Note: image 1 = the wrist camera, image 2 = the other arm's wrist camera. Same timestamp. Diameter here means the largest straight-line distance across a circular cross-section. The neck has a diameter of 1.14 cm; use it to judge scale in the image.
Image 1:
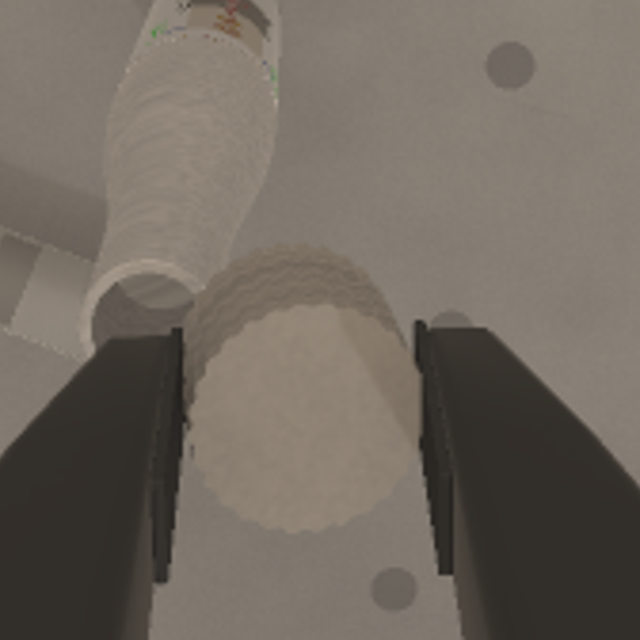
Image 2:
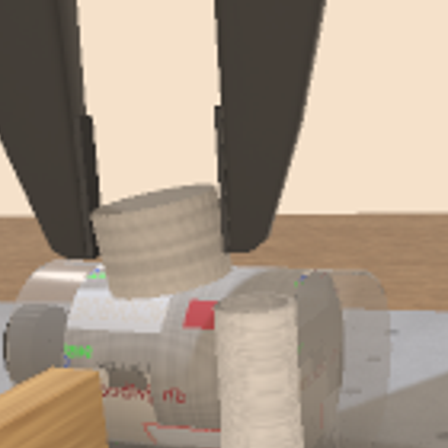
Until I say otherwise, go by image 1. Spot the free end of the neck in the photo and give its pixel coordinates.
(148, 327)
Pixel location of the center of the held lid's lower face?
(287, 346)
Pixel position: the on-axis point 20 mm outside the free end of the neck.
(118, 464)
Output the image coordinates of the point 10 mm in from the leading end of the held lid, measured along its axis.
(306, 410)
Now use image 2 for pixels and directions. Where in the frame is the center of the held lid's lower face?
(171, 281)
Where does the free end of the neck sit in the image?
(254, 302)
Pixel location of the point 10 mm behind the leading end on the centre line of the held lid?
(155, 208)
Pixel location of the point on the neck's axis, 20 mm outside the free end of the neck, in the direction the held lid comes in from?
(246, 150)
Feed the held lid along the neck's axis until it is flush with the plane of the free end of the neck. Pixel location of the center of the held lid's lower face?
(173, 304)
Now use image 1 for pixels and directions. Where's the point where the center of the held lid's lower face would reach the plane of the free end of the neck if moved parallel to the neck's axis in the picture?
(287, 327)
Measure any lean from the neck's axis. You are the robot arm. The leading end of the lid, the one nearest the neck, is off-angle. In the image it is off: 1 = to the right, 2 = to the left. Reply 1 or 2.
2
